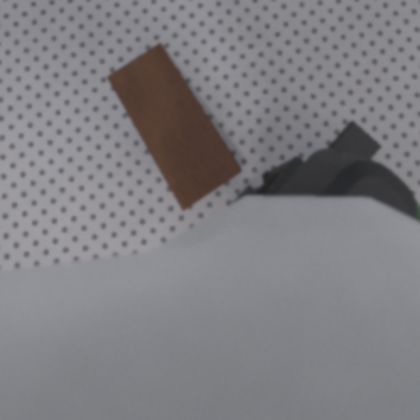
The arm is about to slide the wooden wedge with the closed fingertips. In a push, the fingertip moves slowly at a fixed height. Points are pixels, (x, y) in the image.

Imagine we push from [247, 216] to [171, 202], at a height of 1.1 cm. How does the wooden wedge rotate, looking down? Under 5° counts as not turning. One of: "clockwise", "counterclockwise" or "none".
clockwise
